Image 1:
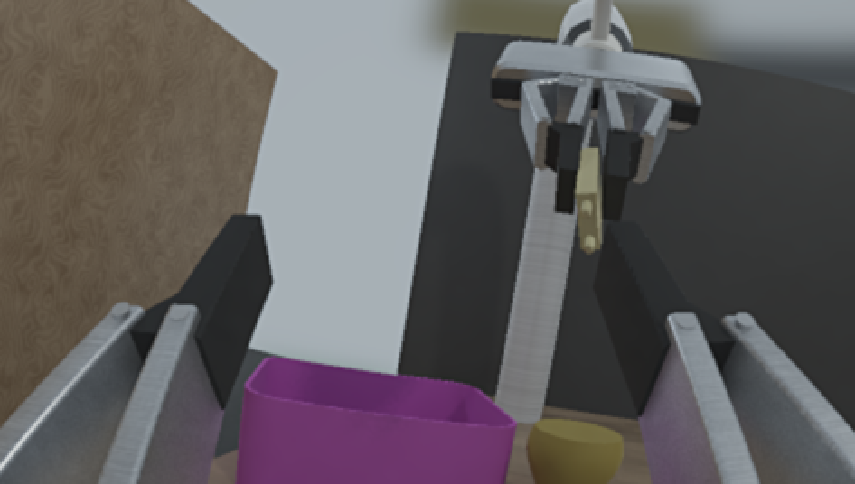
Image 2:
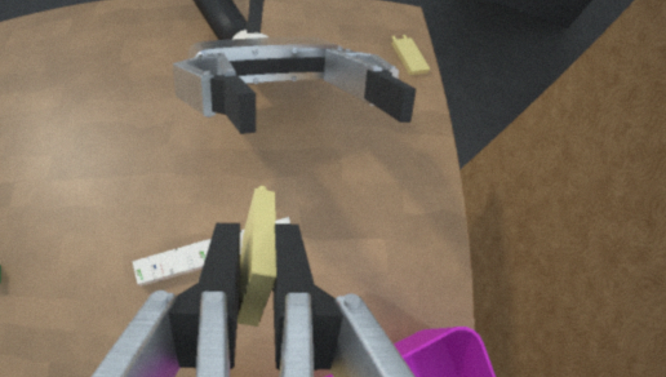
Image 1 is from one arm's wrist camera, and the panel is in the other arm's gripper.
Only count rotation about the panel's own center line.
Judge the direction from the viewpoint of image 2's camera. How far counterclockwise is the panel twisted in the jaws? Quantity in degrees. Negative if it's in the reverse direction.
-12

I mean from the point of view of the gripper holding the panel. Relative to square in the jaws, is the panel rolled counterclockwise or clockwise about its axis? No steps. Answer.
Clockwise

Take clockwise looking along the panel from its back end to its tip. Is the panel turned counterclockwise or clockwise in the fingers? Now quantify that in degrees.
12° clockwise
